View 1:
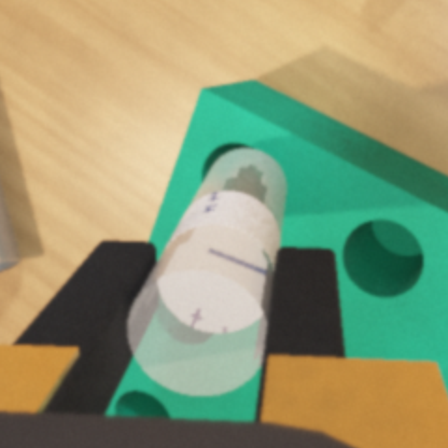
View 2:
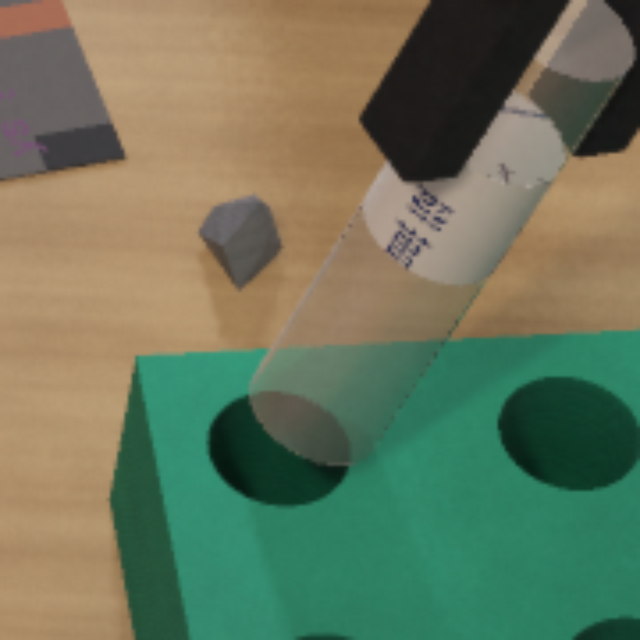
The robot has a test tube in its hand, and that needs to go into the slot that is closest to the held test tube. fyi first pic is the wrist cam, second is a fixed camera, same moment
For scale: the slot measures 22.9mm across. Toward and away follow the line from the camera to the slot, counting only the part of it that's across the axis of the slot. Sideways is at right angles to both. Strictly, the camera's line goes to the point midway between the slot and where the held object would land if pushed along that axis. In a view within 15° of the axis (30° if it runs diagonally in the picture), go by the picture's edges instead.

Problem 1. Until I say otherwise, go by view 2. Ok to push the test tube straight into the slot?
No. Tilt the test tube's tail end 14° left and 10° towards the camera, pivoting on its tip. Move the test tube 3.8 mm left and 3.8 mm towards the camera. Then slide it straight in.
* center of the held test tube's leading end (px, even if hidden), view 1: (247, 186)
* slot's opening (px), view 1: (236, 182)
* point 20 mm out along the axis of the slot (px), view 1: (206, 197)
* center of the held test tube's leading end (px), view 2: (311, 416)
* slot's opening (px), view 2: (278, 448)
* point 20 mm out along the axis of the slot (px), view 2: (297, 372)
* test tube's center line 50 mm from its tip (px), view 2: (450, 201)
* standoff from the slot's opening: 5.3 mm
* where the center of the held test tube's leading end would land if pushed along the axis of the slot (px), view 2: (306, 435)
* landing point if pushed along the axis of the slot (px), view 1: (254, 183)
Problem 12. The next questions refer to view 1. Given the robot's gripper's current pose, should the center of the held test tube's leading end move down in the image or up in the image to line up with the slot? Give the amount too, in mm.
up, 2.5 mm
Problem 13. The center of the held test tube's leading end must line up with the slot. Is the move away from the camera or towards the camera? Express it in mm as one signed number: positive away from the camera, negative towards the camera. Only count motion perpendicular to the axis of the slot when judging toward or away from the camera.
4.7
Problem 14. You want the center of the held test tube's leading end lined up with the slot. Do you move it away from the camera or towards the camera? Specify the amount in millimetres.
away, 4.7 mm
